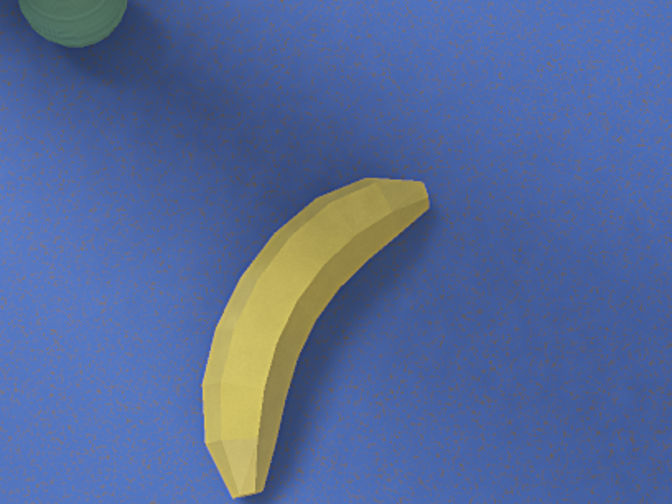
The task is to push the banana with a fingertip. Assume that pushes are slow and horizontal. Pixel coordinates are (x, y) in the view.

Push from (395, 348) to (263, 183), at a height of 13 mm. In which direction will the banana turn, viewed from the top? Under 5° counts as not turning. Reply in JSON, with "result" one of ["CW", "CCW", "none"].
{"result": "CCW"}
